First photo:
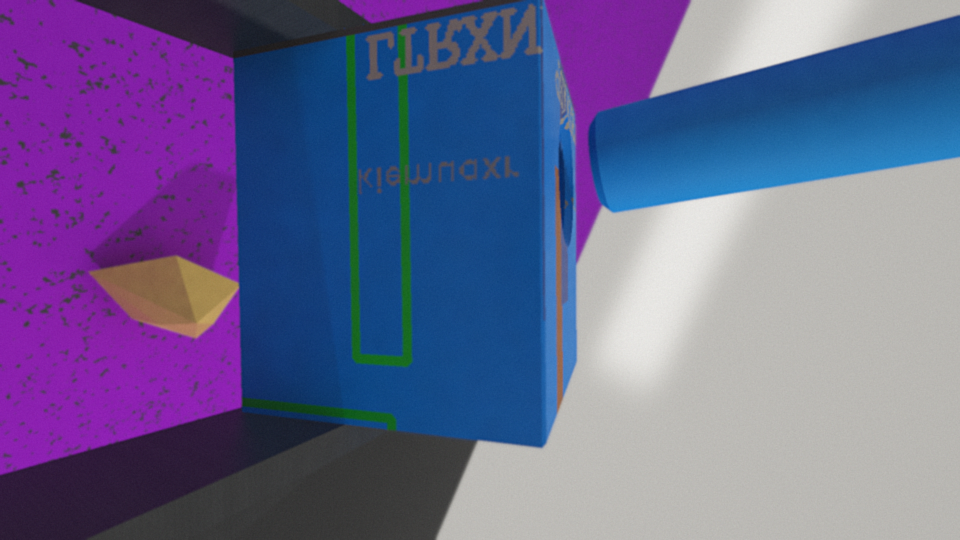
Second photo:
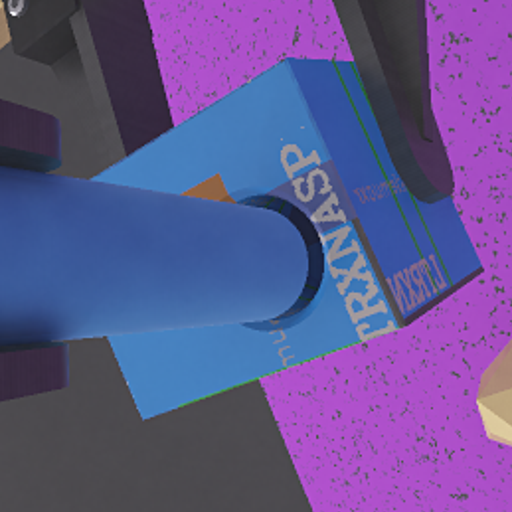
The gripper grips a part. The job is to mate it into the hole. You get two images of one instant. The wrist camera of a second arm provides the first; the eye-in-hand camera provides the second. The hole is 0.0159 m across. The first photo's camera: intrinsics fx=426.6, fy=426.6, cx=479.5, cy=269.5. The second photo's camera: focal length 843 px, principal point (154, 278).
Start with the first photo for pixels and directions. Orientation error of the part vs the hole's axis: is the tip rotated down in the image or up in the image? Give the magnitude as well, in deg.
8° down
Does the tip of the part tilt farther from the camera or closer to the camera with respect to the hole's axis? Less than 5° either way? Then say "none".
farther
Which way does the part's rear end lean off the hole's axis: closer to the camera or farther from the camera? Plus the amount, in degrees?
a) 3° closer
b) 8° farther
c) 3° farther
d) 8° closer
d
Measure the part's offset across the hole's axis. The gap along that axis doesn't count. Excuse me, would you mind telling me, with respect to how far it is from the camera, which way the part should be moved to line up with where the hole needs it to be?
Nearer the camera
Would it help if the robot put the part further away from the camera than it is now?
No
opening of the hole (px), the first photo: (567, 180)
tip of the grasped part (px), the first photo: (598, 165)
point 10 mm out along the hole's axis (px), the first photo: (646, 174)
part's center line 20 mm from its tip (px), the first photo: (777, 126)
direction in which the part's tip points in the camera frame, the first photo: [-0.89, 0.11, 0.45]
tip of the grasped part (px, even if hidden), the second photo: (259, 264)
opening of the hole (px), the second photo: (260, 259)
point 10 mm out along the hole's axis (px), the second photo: (219, 274)
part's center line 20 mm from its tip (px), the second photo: (170, 261)
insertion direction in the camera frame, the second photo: [0.56, -0.18, 0.80]
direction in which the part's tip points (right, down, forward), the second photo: [0.54, 0.00, 0.84]
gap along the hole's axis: 4.0 mm
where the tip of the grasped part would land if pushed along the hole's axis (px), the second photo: (274, 259)
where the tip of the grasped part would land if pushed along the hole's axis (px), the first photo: (567, 167)
